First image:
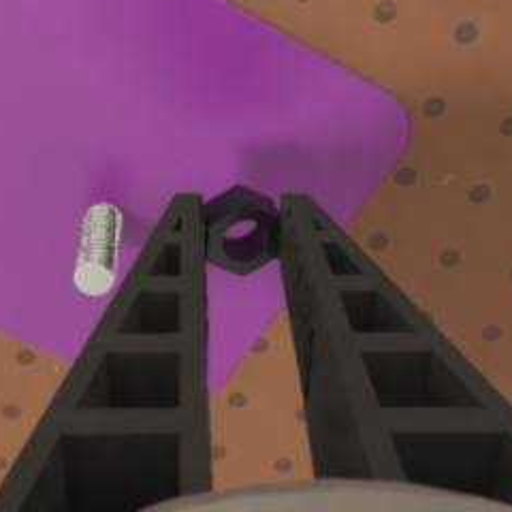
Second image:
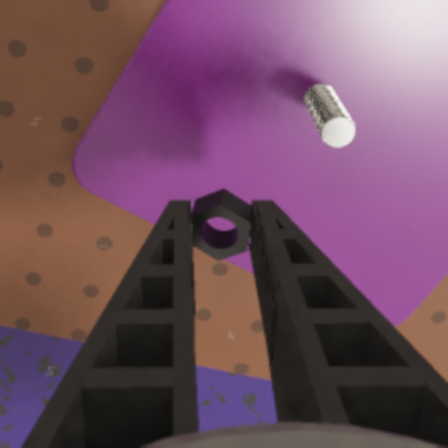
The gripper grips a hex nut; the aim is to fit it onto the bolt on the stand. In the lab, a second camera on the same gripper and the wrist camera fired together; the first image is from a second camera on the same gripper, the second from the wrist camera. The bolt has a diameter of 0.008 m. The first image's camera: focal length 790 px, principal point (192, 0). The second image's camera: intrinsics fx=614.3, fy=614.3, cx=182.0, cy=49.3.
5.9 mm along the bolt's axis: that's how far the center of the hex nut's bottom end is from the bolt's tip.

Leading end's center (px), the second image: (222, 215)
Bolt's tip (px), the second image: (338, 132)
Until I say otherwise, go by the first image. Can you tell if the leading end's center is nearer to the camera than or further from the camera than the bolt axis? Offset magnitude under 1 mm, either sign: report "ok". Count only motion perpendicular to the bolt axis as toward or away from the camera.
Nearer
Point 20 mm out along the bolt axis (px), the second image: (364, 179)
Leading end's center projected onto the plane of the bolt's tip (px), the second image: (220, 200)
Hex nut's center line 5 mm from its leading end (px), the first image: (242, 235)
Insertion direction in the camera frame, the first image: [-0.01, -0.33, 0.94]
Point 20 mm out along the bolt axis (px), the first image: (81, 358)
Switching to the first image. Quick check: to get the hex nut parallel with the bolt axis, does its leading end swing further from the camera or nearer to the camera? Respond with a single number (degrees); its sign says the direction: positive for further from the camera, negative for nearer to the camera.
-1
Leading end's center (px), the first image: (235, 218)
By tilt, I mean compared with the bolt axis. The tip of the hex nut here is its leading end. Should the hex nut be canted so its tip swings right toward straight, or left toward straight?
Right
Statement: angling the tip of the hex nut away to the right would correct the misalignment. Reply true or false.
true
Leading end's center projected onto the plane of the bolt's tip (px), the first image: (233, 199)
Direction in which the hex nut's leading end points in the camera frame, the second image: [0.16, -0.34, 0.93]
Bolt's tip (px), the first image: (94, 279)
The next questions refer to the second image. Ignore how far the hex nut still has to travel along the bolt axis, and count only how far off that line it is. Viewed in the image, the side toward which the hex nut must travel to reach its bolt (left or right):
Right
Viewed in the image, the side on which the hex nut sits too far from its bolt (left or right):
Left
